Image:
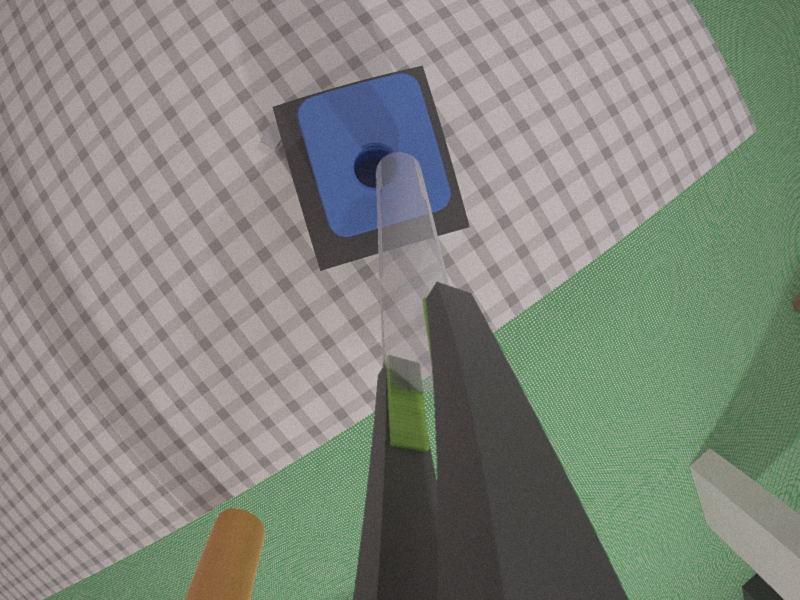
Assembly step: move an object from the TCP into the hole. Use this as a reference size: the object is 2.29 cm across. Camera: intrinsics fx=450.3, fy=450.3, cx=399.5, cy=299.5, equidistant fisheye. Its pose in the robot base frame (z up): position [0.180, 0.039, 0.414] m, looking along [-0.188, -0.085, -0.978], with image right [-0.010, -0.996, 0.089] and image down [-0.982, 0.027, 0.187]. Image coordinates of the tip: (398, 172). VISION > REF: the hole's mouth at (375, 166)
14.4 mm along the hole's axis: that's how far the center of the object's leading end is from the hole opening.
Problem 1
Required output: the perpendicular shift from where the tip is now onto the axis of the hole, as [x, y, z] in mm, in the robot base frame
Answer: [4.5, 11.3, 0.0]
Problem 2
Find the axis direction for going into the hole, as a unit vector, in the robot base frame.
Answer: [0.00, 0.00, -1.00]
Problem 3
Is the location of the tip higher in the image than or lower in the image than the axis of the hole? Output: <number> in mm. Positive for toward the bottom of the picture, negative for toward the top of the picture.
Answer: +4
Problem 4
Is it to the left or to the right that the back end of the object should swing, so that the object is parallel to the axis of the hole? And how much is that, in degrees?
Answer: right, 1°
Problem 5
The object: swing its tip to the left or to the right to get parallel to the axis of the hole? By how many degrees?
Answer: left, 1°
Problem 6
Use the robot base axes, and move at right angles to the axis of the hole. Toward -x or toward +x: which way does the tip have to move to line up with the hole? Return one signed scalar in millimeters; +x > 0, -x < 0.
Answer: +5
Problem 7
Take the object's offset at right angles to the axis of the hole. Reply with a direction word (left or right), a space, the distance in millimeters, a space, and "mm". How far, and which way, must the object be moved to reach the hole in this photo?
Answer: left 11 mm
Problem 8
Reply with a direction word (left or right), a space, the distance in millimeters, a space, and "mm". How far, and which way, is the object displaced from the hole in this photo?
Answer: right 11 mm
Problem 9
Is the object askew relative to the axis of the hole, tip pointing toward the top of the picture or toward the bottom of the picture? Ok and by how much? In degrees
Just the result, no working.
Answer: up, 29°
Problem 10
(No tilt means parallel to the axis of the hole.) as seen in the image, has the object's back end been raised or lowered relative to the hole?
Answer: it's been lowered.
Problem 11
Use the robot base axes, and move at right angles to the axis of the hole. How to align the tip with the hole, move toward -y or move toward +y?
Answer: +y
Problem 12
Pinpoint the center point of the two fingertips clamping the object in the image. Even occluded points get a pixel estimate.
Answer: (420, 333)
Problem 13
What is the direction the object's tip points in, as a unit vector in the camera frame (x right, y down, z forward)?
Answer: [-0.06, -0.64, 0.77]
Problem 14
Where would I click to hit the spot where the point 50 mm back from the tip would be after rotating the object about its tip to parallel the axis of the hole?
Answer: (409, 160)
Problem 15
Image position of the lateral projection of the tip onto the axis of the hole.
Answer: (376, 163)
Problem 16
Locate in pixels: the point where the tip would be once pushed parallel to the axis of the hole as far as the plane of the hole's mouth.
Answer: (396, 174)
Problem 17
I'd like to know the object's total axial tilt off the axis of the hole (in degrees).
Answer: 29°
